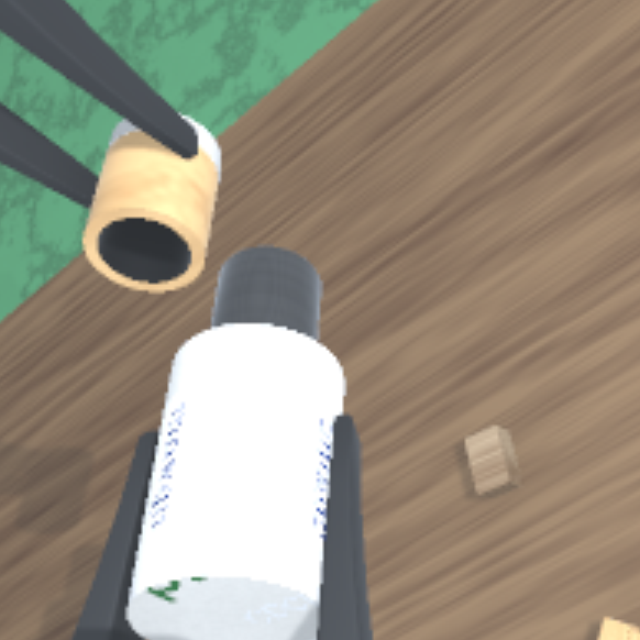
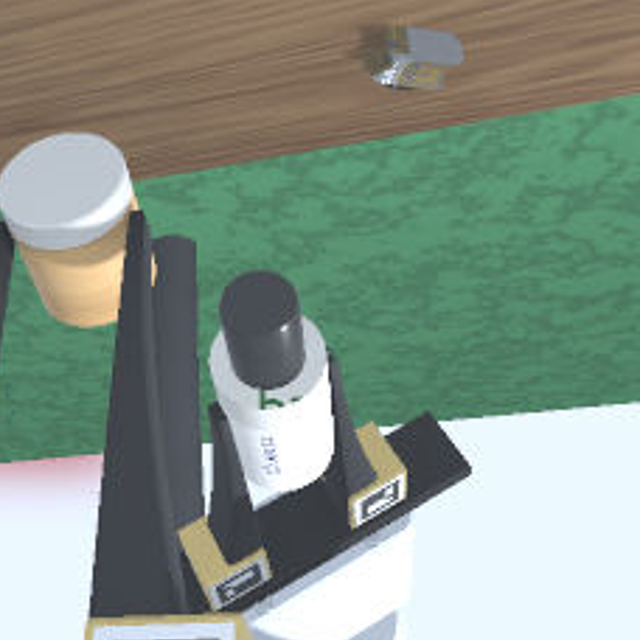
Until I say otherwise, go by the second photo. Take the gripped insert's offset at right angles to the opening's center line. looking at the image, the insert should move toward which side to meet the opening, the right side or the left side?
the left side
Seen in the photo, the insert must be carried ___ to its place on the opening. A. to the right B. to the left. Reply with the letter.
B
